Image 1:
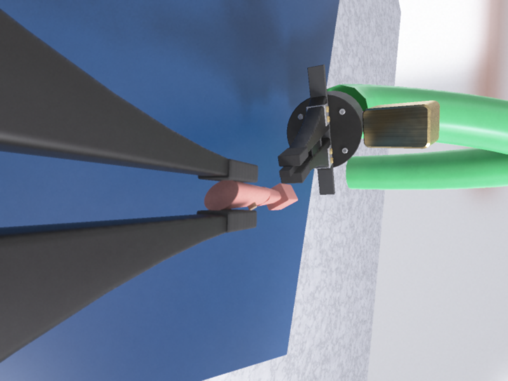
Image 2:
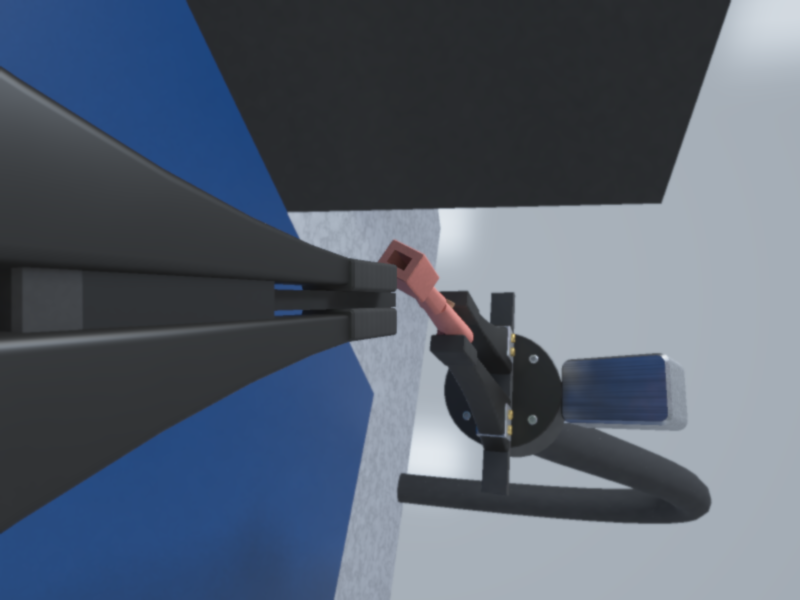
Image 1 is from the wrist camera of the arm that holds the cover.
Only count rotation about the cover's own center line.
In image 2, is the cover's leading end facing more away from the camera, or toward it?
Toward

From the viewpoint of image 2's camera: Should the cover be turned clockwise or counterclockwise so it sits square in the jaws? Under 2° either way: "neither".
Counterclockwise

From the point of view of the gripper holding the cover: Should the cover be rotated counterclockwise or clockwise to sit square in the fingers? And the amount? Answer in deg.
29° clockwise

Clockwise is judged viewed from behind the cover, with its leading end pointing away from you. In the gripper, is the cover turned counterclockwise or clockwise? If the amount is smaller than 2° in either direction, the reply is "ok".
Counterclockwise

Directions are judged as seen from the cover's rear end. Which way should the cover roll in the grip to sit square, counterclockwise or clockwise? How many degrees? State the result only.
29° clockwise
